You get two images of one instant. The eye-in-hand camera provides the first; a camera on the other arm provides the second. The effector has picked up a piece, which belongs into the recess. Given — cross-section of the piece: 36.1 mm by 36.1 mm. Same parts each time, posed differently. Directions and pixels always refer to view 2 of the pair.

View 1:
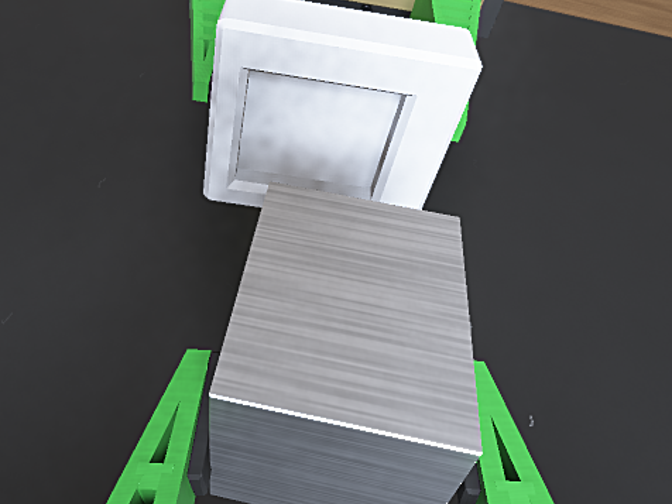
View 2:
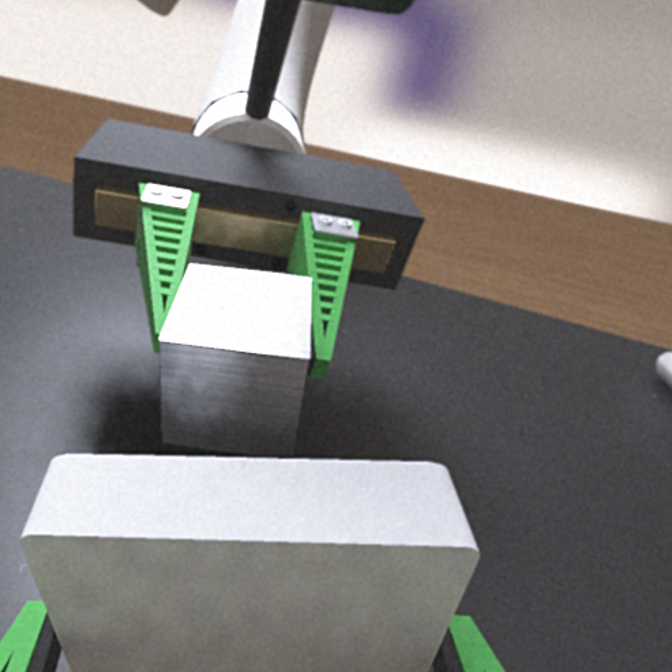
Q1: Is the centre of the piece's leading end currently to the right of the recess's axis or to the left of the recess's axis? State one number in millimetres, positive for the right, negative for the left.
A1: -7.8
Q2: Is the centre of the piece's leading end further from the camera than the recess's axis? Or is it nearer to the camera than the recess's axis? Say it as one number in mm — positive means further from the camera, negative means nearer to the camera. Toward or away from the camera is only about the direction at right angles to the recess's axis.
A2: -7.9
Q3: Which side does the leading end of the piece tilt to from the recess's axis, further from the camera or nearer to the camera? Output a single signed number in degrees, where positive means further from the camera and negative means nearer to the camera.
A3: -0.2

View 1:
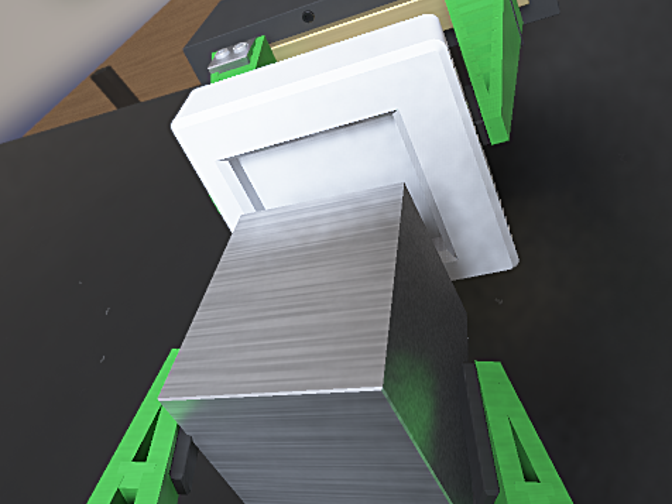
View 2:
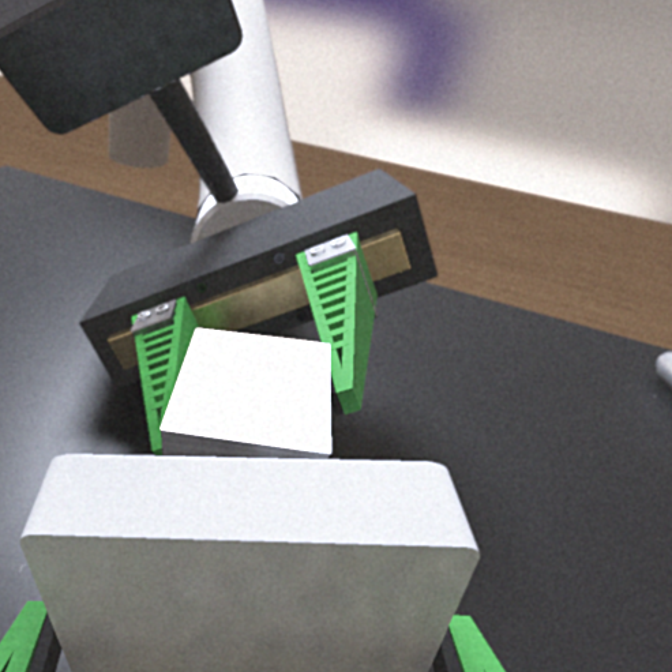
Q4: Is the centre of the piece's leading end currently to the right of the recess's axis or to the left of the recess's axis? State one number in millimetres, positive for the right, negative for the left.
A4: -4.7
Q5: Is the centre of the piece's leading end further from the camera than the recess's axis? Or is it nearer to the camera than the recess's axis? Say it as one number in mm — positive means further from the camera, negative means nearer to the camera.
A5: -0.2
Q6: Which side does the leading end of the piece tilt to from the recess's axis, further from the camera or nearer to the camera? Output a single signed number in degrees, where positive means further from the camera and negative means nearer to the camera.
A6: -0.7

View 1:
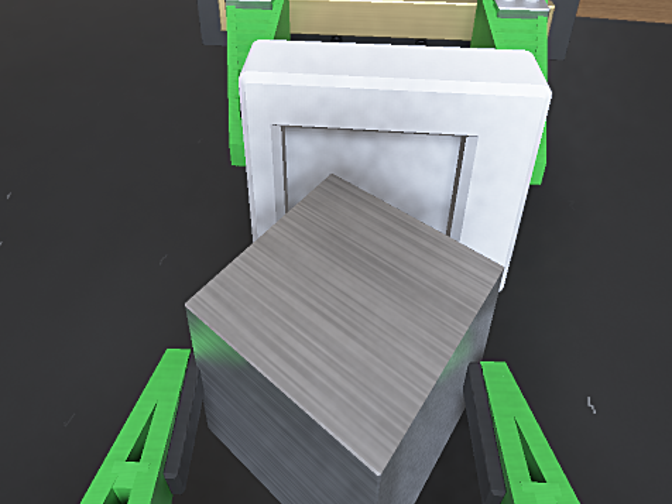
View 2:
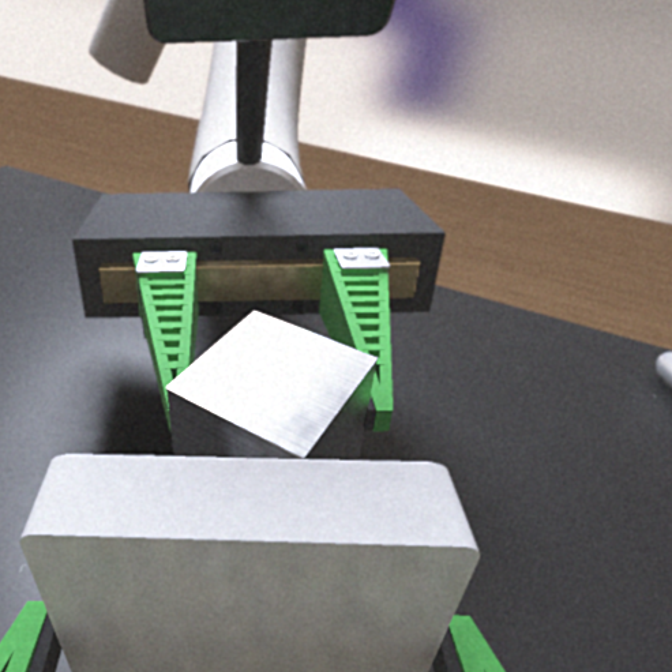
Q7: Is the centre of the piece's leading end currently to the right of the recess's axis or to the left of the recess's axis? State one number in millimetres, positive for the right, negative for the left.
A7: -7.1
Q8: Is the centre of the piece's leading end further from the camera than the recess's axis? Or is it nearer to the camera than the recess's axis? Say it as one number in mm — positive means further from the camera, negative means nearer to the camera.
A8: -2.0
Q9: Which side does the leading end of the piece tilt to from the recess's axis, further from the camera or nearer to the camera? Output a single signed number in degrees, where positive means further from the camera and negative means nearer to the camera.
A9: 0.5

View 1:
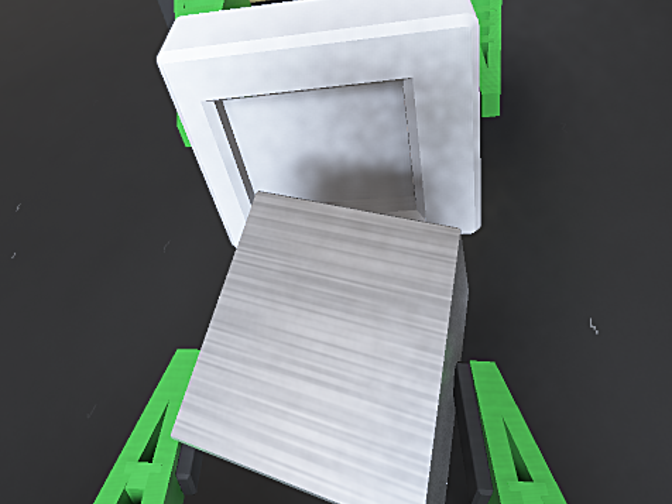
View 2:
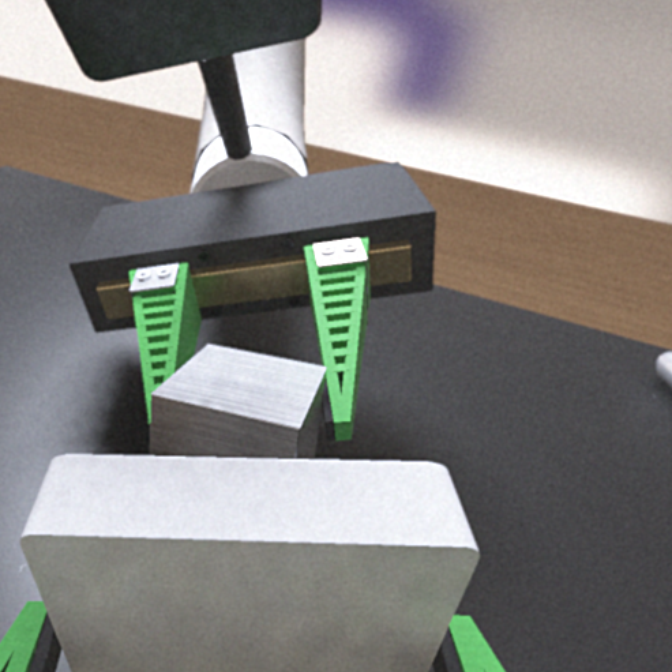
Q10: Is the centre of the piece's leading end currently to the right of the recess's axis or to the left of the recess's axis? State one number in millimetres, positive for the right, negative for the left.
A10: -10.3
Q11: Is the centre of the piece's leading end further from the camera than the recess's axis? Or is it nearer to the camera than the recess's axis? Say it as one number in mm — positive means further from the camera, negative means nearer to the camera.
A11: 0.1
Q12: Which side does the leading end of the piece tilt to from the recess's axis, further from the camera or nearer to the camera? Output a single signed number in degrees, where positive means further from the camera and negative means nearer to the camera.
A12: -18.1

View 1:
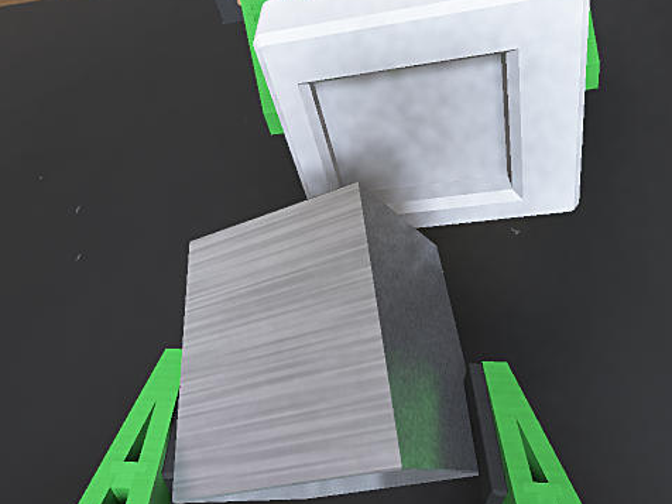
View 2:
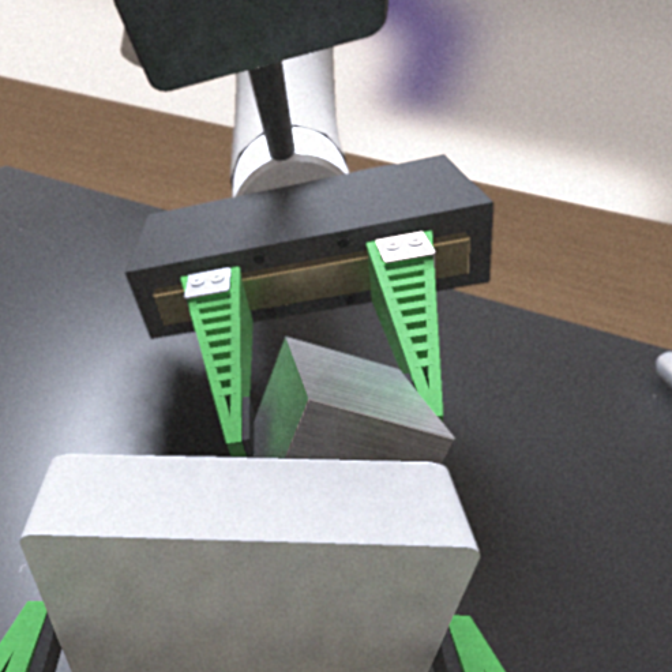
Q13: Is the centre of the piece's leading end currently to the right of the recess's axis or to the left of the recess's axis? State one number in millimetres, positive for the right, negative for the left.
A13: 21.8
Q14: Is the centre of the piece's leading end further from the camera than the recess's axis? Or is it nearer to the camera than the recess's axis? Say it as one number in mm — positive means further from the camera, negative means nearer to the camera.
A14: 4.1
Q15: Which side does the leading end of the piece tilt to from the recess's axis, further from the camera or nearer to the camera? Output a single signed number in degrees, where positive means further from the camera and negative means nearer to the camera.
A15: -14.9
